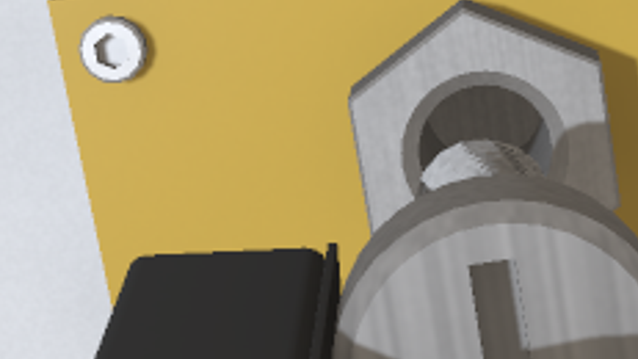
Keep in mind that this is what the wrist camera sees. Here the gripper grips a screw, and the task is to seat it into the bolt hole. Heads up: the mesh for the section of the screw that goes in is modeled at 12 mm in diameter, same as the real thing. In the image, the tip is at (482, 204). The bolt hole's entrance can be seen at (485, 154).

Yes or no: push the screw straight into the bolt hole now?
Yes. It's lined up and straight, so push it straight in.
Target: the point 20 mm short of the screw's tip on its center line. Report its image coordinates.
(491, 262)
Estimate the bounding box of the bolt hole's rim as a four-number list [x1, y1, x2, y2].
[418, 87, 552, 219]
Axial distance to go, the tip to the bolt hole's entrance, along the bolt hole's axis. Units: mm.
Unclear from nearly end-on: probably 2 to 23 mm. A side view would help.
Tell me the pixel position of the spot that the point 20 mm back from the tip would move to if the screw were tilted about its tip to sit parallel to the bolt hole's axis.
(483, 262)
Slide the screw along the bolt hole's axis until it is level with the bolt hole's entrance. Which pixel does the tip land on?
(481, 157)
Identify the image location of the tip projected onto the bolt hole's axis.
(486, 200)
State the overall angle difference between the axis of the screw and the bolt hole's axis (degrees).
2
